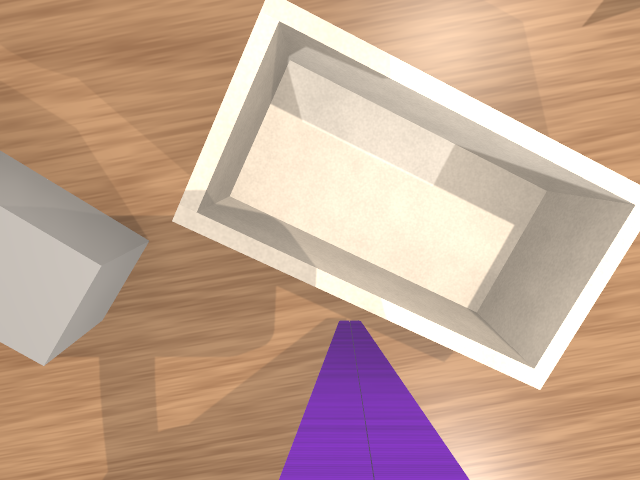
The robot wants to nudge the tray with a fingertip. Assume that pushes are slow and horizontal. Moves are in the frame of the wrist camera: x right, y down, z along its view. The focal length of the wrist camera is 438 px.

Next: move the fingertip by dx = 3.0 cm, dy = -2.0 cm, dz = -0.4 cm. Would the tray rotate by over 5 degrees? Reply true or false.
true
